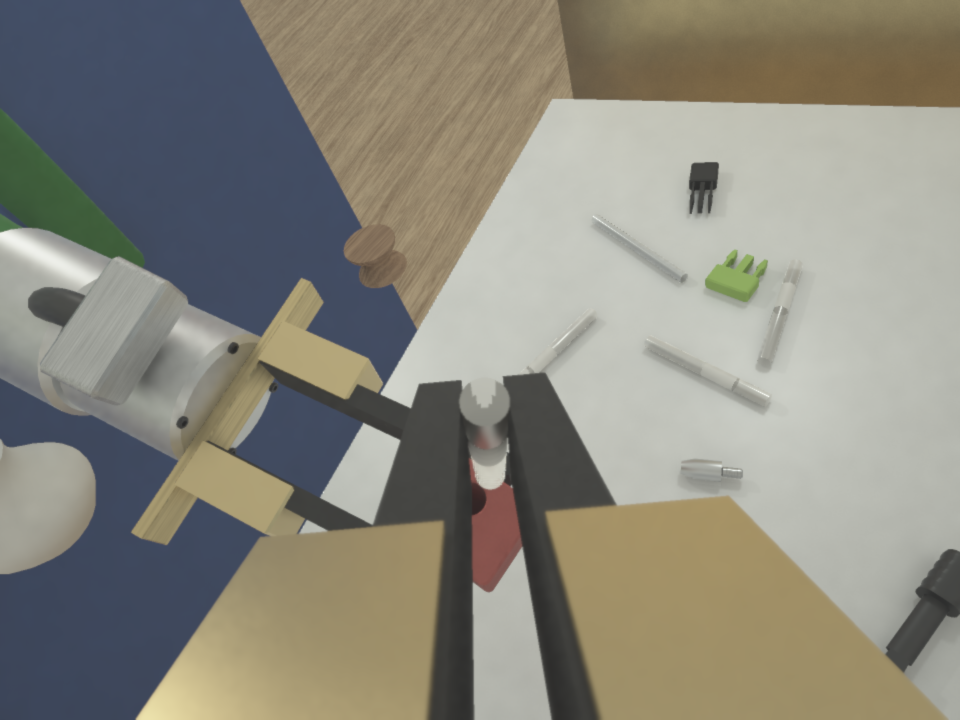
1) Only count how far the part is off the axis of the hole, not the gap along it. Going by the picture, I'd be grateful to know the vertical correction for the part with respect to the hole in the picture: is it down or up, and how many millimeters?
Up, 1.5 mm
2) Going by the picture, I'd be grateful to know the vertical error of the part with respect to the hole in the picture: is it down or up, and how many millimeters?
Down, 1.5 mm
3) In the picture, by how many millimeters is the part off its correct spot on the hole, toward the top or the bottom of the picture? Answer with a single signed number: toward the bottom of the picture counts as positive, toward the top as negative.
+1.5 mm
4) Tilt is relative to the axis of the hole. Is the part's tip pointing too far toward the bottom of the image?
No
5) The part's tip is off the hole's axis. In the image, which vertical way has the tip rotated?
Up
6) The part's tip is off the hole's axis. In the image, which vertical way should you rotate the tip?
Down
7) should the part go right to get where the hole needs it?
no
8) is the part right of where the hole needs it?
yes
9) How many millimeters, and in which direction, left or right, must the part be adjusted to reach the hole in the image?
8.7 mm, left
